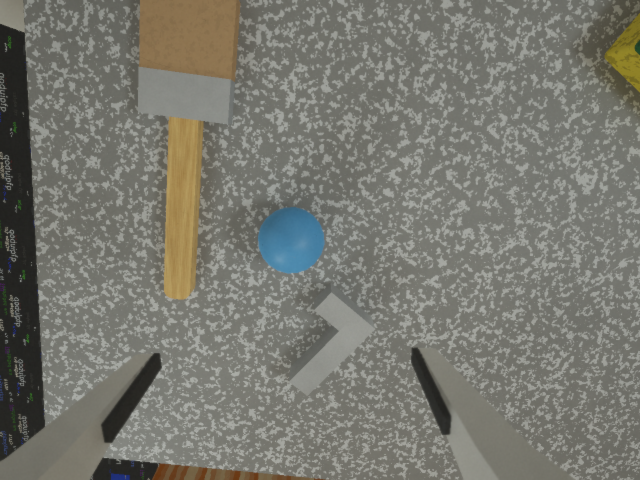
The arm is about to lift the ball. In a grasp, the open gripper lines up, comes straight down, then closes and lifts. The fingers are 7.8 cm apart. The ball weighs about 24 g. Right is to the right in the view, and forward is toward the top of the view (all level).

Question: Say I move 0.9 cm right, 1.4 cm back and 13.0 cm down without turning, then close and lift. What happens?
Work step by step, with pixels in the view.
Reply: Open fingertips: (254, 268) and (374, 266)
Their height above the table: 2.6 cm
Way in: clear.
The fingers overlap it by 1.1 cm from their tips.
They only catch its edge, so the first finger pushes it aside.
Answer: A finger catches its edge, and pushes it aside.

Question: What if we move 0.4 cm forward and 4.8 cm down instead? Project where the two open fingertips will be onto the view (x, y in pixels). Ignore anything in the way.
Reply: (202, 289) and (384, 285)

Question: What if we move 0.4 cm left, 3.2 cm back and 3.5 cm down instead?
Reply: (190, 382) and (376, 378)

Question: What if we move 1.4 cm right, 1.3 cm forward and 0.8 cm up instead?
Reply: (197, 334) and (470, 328)

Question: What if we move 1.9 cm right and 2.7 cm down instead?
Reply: (239, 320) and (444, 316)

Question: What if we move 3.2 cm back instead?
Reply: (171, 445) and (405, 440)

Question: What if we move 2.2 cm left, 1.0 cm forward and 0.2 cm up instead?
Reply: (81, 335) and (341, 329)

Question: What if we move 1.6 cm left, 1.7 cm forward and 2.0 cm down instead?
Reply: (134, 286) and (356, 281)

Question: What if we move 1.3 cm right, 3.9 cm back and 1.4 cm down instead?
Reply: (220, 431) and (429, 426)
